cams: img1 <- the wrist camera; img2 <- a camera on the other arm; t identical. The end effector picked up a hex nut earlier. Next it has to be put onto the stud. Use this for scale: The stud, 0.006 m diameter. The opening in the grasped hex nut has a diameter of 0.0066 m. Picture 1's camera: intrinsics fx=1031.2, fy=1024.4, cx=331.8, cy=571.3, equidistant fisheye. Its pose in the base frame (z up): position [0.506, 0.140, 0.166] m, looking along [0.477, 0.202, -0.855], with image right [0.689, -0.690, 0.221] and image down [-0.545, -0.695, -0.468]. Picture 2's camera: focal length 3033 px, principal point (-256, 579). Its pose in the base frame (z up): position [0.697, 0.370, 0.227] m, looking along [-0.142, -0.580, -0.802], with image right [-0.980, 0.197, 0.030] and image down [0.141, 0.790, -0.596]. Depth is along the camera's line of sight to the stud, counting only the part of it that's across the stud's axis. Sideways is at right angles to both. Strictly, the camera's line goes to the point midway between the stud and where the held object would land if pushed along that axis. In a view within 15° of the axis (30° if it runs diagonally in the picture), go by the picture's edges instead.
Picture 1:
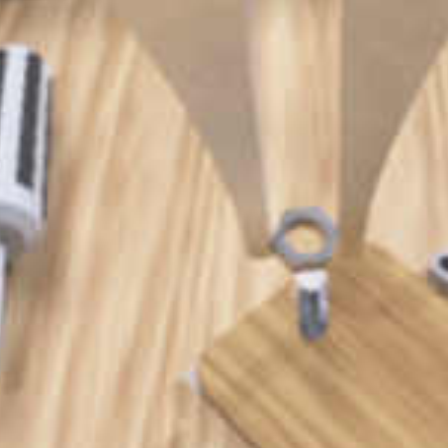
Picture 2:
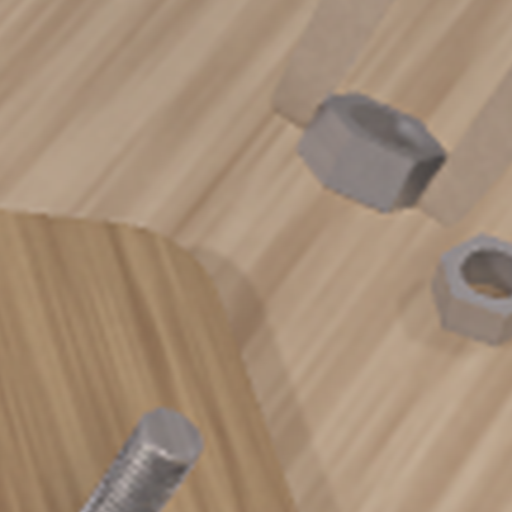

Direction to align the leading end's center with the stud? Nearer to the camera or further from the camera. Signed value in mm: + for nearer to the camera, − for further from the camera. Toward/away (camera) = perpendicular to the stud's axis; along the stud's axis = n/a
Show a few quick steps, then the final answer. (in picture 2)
Picture 2: leading end at (356, 180), stud at (173, 433)
Picture 1: leading end at (303, 245), stud at (309, 277)
Let g be the gap along the axis, d the offset away from picture 2's camera, and s the offset to the right in picture 2
s ≈ 1.0 mm
In picture 2 it looks 25.0 mm out along the axis: 0.76 g + 0.64 d = 25.0
In picture 1 it looks 5.3 mm out along the axis: 0.55 g - 0.84 d - 0.01 s = 5.3
Solving: g = 24.6 mm, d = 9.8 mm
=> 9.8
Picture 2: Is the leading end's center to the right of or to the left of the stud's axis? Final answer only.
Right
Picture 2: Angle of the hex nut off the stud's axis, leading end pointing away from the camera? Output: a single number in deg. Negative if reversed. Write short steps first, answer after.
Leading end at (356, 180)
10 mm back along its center line: (413, 72)
If it were straight, that would be at (417, 90)
The difference has a component of 17.4 px further from the camera
At about 7.05 px/mm, that's 17.4 / 7.05 = 2.5 mm
Its rear end leans asin(2.5 / 10) = 14° that way, so its leading end points nearer to the camera
=> -14
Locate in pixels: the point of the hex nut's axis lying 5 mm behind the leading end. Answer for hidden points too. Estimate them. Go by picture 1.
(305, 235)
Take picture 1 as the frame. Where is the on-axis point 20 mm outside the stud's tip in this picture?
(307, 215)
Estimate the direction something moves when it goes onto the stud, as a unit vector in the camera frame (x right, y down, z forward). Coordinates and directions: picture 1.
[0.00, 0.29, 0.96]
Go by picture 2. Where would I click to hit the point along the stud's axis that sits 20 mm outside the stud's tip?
(280, 272)
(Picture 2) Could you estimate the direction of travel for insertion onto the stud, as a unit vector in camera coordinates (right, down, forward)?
[-0.32, 0.61, 0.73]
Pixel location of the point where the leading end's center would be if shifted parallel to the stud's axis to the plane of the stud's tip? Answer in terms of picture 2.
(223, 379)
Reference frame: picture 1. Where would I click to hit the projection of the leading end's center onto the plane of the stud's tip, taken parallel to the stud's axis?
(306, 321)
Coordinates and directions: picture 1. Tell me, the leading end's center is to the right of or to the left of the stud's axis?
Left
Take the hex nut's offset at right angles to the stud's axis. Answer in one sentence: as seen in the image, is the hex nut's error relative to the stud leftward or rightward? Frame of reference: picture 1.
Its error is leftward.
